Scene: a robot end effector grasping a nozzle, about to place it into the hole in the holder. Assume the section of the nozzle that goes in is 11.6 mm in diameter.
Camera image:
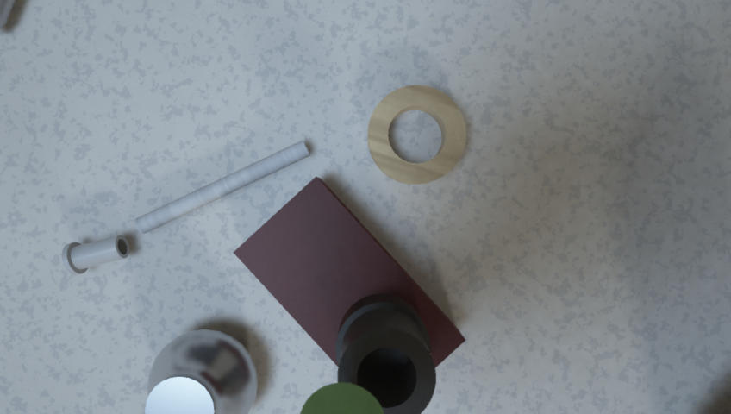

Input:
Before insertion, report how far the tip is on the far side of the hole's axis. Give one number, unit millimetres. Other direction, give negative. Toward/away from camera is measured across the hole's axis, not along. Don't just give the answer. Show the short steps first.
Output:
Tip at [349, 386], hole at [386, 377]
Gap along the axis ≈ 1.4 mm
Pushed straight in, it lands at [349, 384]
Its miss has a component of 5.9 px further from the camera
Scale that way ≈ 3.49 px/mm
Offset = 5.9 / 3.49 = 1.7 mm
Answer: 1.7
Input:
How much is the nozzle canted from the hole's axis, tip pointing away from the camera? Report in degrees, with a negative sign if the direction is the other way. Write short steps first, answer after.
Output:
If it were straight, the nozzle would be seen about 23° from end-on
It's seen about 23° from end-on
Its tail end leans 23 - 23 = 0°
Answer: 0
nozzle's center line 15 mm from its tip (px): [345, 410]
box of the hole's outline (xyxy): [356, 347, 416, 407]
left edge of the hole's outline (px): [356, 378]
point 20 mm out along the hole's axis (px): [390, 411]
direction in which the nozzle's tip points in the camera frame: [0.04, 0.01, 1.00]
